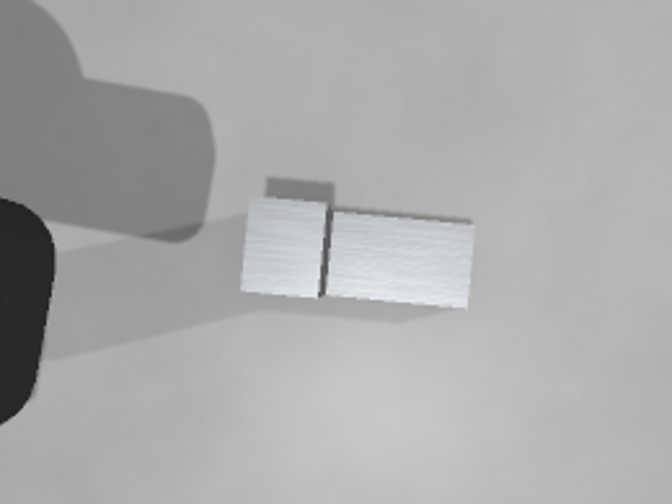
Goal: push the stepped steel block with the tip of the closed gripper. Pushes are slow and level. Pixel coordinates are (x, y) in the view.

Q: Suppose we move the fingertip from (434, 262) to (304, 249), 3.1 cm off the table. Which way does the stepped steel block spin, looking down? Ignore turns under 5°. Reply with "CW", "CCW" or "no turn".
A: no turn

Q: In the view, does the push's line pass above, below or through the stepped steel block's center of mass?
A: Through it

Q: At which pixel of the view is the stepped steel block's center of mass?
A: (332, 253)

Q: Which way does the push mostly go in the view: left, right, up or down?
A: left
